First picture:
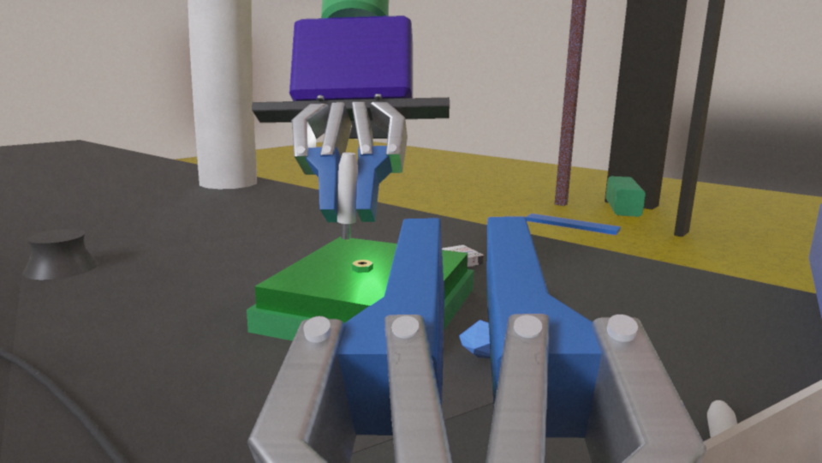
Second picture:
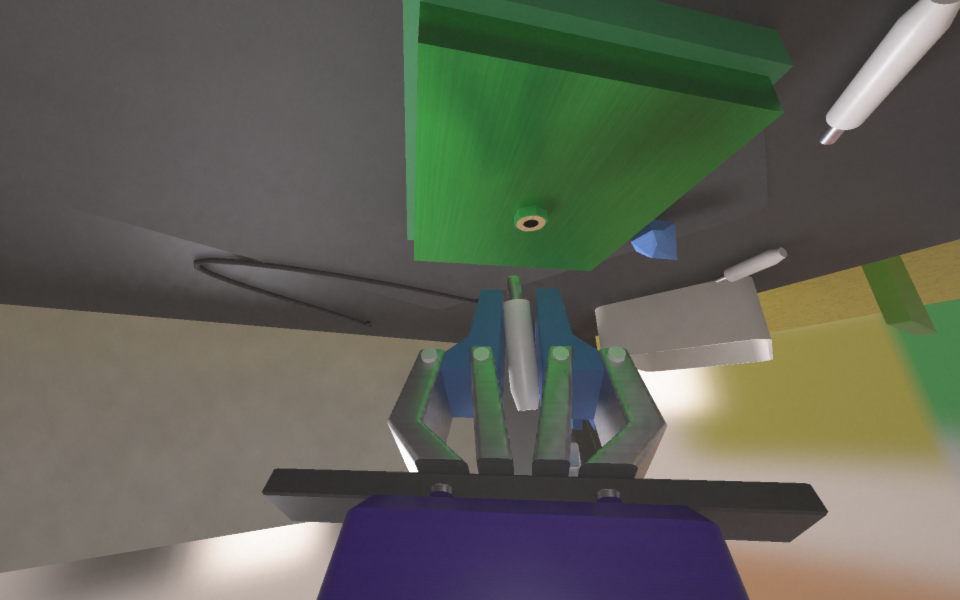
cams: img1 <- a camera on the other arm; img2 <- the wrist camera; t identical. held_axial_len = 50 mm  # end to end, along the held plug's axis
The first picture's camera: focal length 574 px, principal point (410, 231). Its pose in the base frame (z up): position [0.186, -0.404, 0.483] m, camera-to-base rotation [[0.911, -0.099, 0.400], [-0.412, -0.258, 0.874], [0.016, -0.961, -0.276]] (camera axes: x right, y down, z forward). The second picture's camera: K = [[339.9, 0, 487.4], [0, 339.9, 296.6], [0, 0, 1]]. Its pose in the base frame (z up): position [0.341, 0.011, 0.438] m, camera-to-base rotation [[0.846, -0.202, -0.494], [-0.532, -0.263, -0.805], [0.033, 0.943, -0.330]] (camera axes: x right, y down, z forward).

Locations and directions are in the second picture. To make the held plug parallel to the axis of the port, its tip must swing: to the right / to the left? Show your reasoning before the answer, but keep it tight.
Tip at (512, 277)
30 mm back along its center line: (521, 352)
If it were straight, that would be at (517, 353)
The difference has a component of 4.1 px to the right
At about 2.74 px/mm, that's 4.1 / 2.74 = 1.5 mm
Its tail end leans asin(1.5 / 30) = 3° that way, so its tip points to the left
Final answer: Right
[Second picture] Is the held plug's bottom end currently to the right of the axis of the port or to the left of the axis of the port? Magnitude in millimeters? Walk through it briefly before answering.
Tip at (512, 277), port at (530, 223)
Gap along the axis ≈ 17.6 mm
Pushed straight in, it lands at (510, 238)
Its miss has a component of 21.7 px to the left
Scale that way ≈ 2.53 px/mm
Offset = 21.7 / 2.53 = 8.6 mm
Final answer: 8.6 mm left
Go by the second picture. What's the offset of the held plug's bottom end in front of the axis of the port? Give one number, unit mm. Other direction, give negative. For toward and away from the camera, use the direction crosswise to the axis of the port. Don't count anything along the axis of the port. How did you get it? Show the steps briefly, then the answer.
The second picture: tip at (512, 277), port at (530, 223)
The first picture: tip at (345, 239), port at (362, 263)
Let g be the gap along the axis, d the offset away from the second picture's camera, and s the offset to the right in the second picture
s ≈ -8.6 mm
In the second picture it looks 19.9 mm out along the axis: 0.86 g + 0.51 d + 0.02 s = 19.9
In the first picture it looks 13.7 mm out along the axis: 0.94 g - 0.33 d - 0.03 s = 13.7
Solving: g = 17.7 mm, d = 9.6 mm
Final answer: -9.6
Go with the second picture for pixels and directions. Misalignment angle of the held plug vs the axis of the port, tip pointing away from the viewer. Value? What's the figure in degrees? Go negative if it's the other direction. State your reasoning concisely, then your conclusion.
Tip at (512, 277)
30 mm back along its center line: (521, 352)
If it were straight, that would be at (517, 353)
The difference has a component of 0.1 px toward the viewer
At about 0.48 px/mm, that's 0.1 / 0.48 = 0.2 mm
Its tail end leans asin(0.2 / 30) = 0° that way
Final answer: 0
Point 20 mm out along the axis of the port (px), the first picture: (362, 231)
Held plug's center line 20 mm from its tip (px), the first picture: (347, 206)
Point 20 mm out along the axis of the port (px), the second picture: (535, 271)
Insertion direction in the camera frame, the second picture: [-0.03, -0.94, 0.33]
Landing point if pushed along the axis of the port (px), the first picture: (346, 268)
